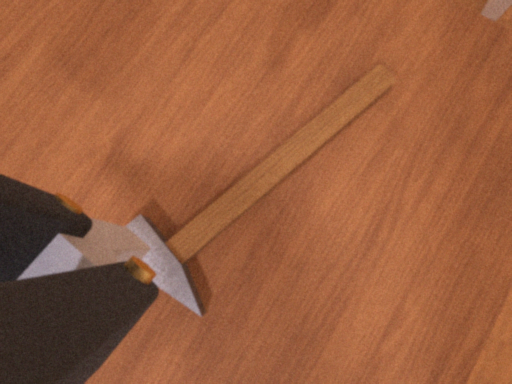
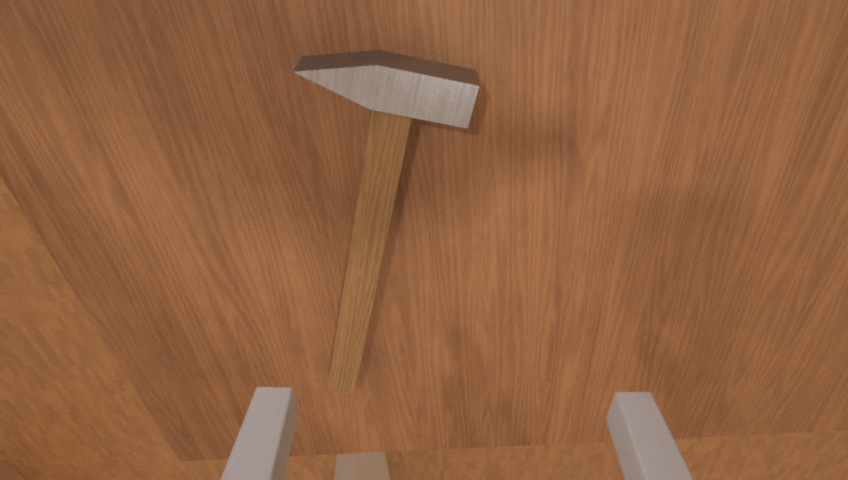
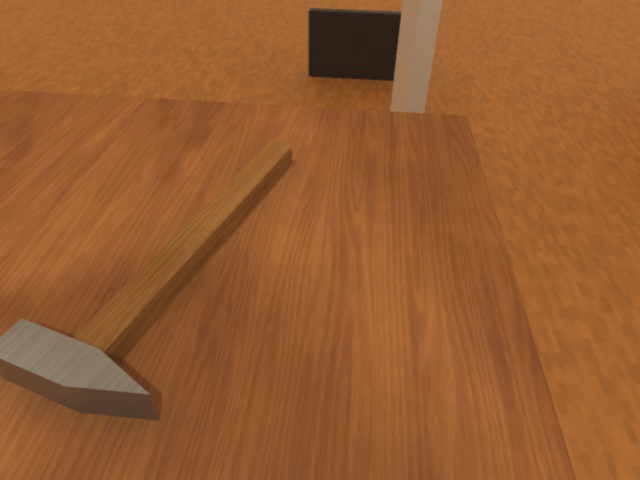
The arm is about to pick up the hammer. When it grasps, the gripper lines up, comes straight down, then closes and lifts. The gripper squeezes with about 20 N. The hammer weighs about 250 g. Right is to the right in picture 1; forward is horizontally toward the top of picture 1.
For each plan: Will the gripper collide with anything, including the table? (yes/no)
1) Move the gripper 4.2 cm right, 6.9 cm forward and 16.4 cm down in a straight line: yes
